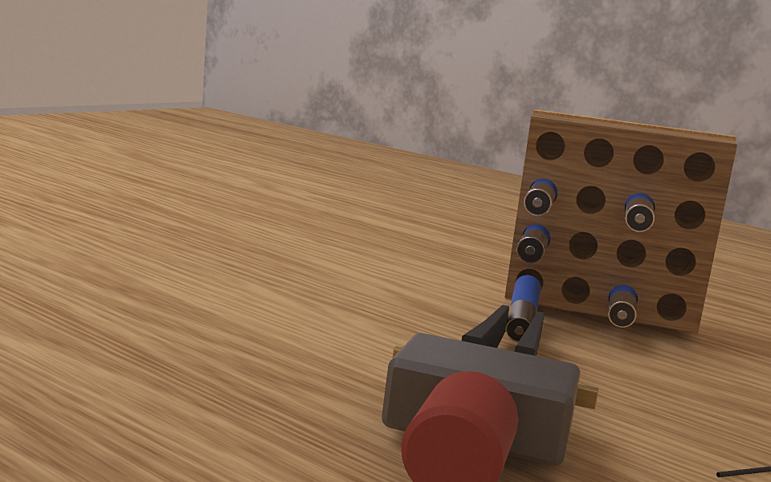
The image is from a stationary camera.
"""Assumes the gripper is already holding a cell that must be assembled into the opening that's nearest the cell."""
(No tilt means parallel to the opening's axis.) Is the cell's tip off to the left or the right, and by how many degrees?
The left, 5°

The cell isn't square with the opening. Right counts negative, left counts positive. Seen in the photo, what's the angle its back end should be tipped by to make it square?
5°

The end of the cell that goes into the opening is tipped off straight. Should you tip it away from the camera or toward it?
away

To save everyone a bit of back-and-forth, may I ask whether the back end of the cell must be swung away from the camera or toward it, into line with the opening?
Toward

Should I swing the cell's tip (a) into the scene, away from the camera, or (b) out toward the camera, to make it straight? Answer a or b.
a
